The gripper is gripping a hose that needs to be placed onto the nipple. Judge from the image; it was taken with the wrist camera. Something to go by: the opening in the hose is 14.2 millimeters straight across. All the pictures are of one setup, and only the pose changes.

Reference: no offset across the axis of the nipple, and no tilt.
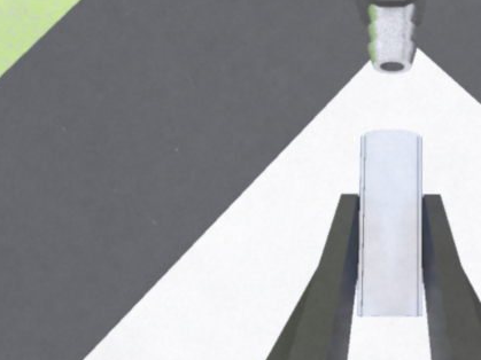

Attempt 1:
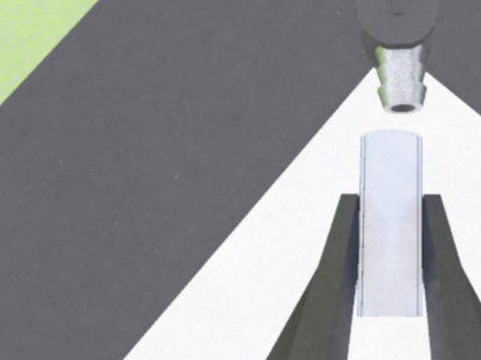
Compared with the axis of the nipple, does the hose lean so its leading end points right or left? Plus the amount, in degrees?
Right, 3°
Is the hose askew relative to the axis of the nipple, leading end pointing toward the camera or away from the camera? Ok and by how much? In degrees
0°
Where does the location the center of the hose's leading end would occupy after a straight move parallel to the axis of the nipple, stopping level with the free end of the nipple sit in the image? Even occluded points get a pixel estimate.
[390, 107]

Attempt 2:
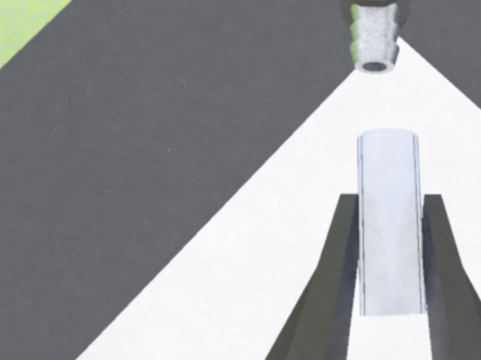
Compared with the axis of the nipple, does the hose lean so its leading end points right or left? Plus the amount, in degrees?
Left, 2°
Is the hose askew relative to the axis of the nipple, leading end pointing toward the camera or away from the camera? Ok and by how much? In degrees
Away, 3°
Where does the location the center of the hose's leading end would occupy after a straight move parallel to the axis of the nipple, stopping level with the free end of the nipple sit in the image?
[388, 70]

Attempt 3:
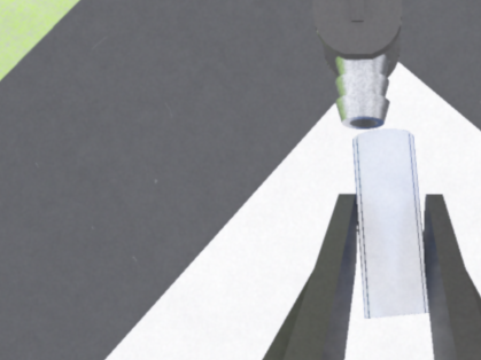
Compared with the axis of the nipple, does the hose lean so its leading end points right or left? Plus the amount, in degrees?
Left, 3°
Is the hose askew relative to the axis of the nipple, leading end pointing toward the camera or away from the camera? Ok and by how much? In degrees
Away, 1°
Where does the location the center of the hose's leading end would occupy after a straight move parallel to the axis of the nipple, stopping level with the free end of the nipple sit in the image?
[383, 133]

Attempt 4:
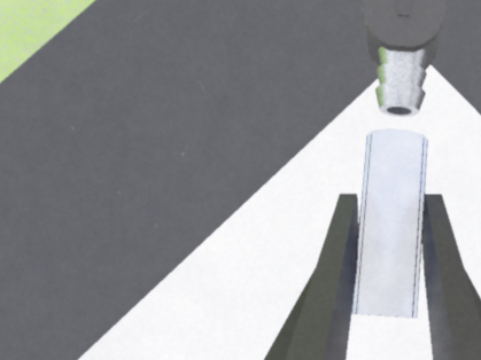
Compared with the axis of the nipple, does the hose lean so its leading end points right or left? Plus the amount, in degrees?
0°
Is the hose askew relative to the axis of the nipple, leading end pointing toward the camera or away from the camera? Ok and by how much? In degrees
0°
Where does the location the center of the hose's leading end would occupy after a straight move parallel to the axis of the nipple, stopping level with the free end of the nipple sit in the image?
[399, 110]

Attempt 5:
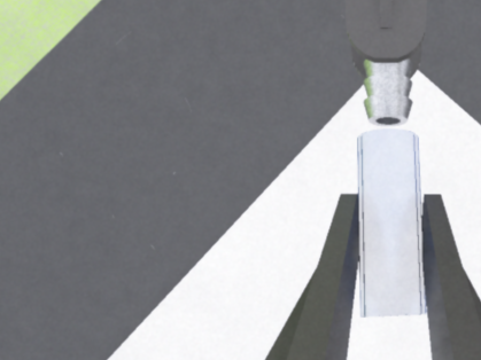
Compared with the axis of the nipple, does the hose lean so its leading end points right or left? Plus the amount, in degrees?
Left, 2°
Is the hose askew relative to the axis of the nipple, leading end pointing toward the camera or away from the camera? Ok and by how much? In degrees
Away, 1°
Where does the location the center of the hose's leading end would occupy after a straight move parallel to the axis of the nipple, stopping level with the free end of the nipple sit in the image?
[387, 116]

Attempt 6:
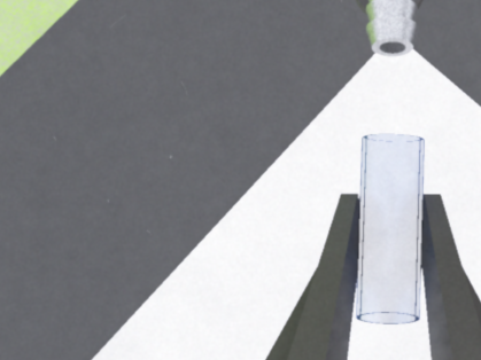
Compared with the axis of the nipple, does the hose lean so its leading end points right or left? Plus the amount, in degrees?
Right, 3°
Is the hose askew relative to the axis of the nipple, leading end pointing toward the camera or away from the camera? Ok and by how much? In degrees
Toward, 10°
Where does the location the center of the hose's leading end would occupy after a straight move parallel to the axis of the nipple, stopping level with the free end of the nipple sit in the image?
[392, 55]

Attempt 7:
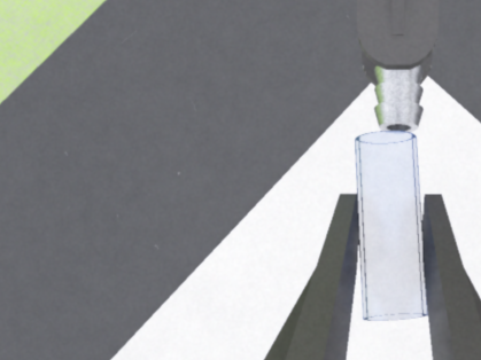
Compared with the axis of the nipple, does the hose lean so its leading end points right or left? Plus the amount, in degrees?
Left, 4°
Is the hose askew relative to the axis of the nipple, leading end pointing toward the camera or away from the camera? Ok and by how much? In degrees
Toward, 4°
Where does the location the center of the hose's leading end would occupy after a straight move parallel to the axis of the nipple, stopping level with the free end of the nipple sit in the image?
[385, 122]
